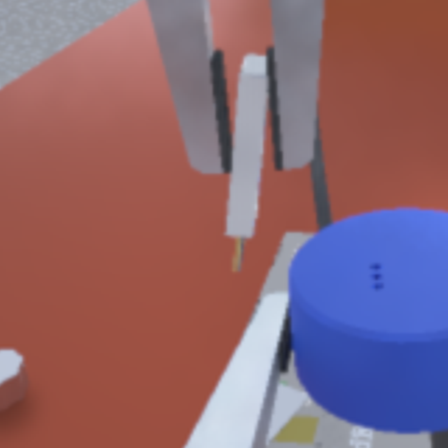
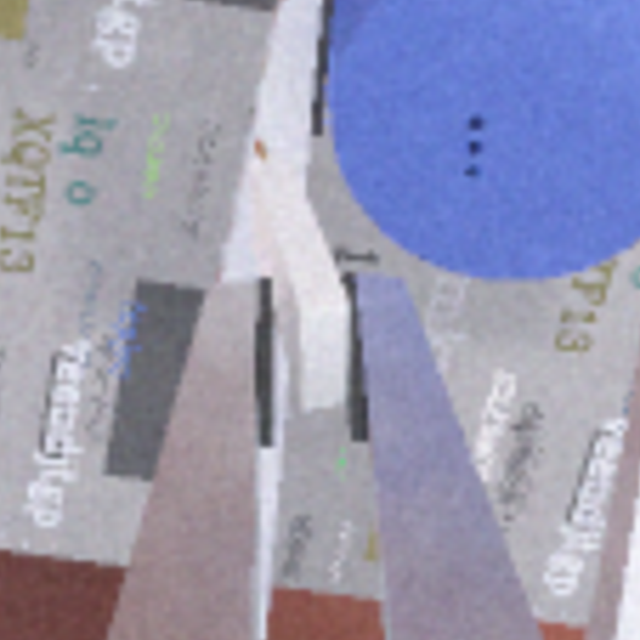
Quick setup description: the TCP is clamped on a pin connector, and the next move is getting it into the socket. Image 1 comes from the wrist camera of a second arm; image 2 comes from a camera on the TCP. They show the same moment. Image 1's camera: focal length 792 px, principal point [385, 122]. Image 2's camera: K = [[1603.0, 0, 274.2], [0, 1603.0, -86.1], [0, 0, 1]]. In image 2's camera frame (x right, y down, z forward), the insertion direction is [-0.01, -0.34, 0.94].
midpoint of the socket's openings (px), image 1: [376, 276]
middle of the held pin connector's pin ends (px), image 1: [238, 260]
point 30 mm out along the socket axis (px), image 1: [371, 81]
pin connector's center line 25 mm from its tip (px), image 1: [253, 97]
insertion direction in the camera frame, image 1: [0.02, 0.93, 0.38]
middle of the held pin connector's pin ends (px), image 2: [259, 169]
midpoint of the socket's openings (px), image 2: [474, 149]
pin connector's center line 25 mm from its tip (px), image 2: [314, 324]
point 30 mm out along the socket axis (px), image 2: [524, 341]
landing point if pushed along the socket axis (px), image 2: [259, 149]
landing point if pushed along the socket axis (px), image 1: [240, 282]

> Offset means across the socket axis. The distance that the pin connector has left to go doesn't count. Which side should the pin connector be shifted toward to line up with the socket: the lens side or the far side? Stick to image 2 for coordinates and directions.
the far side

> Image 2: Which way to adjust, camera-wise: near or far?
Far.

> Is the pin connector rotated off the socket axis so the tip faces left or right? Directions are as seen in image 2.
left

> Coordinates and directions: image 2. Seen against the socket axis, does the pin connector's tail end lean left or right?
right
